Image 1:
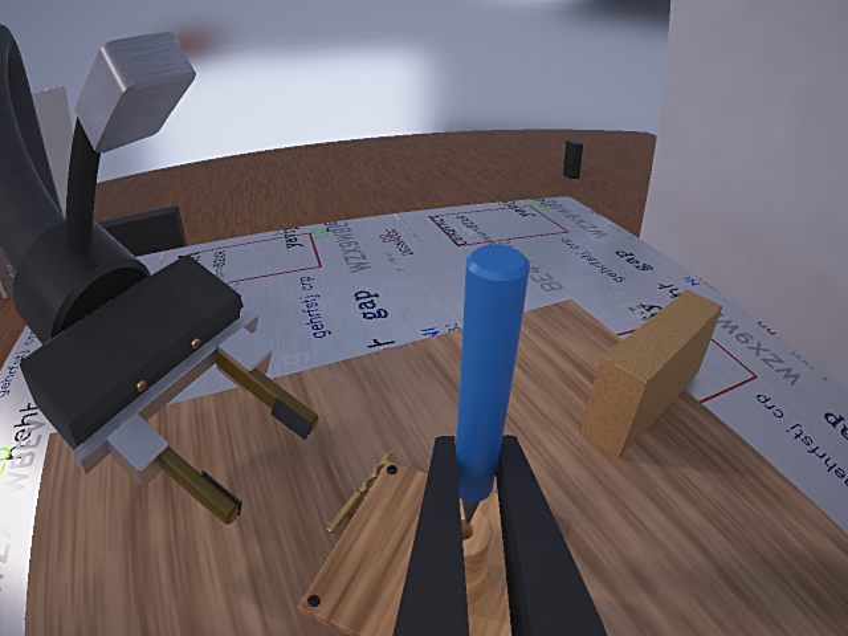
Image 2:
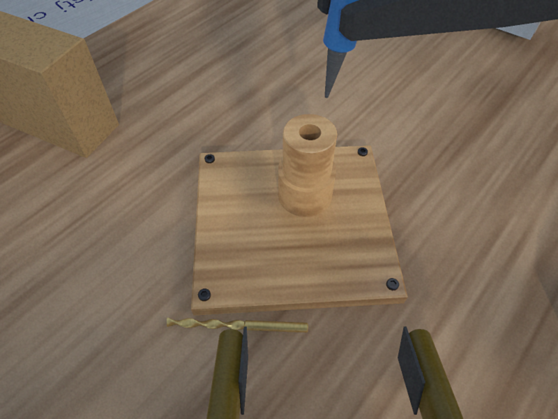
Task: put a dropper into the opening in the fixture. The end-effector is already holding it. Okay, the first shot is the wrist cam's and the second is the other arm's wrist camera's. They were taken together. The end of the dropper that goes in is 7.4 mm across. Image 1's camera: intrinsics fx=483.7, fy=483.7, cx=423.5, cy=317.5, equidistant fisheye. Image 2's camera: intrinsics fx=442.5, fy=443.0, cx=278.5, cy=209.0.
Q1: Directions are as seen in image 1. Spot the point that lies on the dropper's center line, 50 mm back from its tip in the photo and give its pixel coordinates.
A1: [480, 428]

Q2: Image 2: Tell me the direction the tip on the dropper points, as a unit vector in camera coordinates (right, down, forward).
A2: [-0.11, 0.60, 0.79]

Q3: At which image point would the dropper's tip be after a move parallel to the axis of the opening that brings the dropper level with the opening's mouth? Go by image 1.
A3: [464, 545]

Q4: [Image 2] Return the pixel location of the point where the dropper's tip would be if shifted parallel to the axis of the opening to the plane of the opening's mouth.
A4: [323, 125]

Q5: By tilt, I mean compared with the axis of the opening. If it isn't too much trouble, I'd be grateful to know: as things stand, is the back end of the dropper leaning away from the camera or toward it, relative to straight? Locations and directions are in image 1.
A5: Toward

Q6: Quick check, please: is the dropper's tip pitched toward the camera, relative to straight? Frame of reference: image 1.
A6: No

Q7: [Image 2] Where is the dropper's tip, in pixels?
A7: [326, 96]

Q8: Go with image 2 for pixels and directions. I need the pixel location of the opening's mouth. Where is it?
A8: [310, 132]

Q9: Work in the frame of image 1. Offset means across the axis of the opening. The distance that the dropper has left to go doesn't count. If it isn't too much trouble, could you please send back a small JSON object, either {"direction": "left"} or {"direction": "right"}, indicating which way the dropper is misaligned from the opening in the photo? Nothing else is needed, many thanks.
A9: {"direction": "right"}

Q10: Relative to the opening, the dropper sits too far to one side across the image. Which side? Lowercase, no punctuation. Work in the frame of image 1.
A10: right

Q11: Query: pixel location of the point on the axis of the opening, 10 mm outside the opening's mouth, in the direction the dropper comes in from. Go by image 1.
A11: [463, 514]

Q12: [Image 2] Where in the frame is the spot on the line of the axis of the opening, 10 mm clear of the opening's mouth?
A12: [311, 113]

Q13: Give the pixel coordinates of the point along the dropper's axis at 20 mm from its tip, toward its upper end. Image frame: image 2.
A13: [337, 50]

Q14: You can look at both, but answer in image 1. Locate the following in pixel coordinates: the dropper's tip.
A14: [467, 521]

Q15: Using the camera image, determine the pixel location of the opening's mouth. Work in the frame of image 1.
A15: [461, 529]

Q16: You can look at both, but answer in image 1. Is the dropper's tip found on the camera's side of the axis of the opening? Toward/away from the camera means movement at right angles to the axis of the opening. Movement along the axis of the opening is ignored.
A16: Yes

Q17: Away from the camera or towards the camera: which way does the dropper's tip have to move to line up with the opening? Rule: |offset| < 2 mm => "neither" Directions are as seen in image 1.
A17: Away
